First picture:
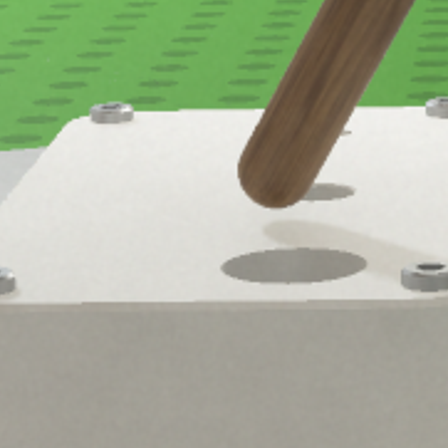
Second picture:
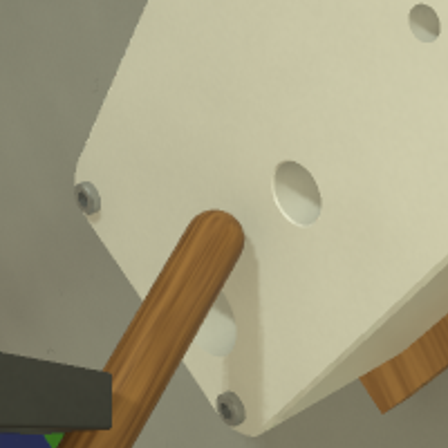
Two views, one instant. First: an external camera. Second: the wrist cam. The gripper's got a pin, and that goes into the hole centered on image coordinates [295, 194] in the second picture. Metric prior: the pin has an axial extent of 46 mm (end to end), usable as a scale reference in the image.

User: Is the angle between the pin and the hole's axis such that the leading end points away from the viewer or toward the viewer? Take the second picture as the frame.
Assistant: toward
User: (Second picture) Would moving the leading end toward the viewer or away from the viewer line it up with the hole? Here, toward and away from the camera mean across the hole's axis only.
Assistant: toward
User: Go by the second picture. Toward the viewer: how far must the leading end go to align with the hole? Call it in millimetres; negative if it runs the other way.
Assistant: 12.0
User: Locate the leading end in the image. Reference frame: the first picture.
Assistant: [259, 200]
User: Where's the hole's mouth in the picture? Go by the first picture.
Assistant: [316, 192]
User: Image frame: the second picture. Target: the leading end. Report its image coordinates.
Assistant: [227, 217]
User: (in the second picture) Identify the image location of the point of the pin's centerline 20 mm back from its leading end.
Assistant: [153, 346]
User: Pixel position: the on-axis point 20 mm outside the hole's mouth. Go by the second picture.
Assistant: [162, 250]
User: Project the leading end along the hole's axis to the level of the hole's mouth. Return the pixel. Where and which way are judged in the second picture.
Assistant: [237, 212]
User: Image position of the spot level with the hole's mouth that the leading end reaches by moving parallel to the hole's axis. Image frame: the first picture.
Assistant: [260, 217]
